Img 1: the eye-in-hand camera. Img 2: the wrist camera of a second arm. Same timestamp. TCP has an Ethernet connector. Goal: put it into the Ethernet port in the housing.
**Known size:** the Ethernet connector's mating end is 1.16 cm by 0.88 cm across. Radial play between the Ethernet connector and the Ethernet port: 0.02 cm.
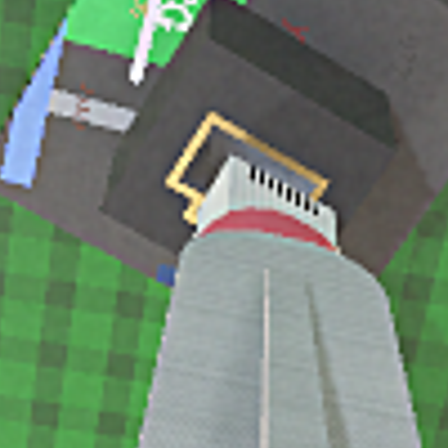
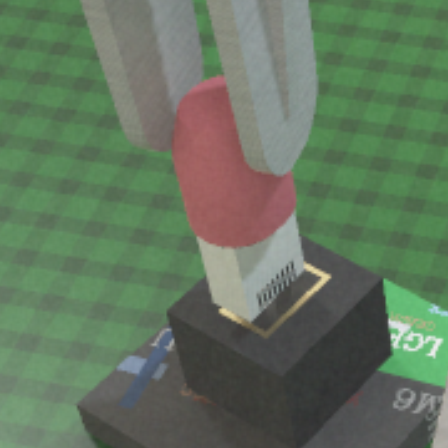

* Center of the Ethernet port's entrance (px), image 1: (247, 182)
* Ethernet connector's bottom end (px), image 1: (266, 209)
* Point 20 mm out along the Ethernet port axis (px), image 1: (243, 267)
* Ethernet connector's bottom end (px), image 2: (260, 286)
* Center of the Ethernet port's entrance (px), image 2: (275, 294)
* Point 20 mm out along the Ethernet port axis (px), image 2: (254, 193)
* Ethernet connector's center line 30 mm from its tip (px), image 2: (225, 127)
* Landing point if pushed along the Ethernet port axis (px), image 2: (263, 304)
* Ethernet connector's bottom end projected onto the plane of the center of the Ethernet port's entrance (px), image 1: (266, 194)

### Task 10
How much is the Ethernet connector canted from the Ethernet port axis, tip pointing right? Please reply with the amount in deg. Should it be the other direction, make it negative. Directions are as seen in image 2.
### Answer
0

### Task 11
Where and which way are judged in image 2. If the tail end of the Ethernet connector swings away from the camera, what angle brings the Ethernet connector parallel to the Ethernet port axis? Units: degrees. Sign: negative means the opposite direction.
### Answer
0

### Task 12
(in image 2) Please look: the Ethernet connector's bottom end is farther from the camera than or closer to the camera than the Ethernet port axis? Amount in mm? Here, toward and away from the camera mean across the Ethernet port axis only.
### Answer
Closer, 1.4 mm

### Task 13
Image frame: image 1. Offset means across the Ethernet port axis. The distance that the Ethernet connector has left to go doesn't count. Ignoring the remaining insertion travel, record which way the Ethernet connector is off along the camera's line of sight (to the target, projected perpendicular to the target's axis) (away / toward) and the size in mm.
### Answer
Away, 1.2 mm

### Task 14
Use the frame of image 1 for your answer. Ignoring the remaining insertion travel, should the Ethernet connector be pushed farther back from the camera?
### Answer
No.
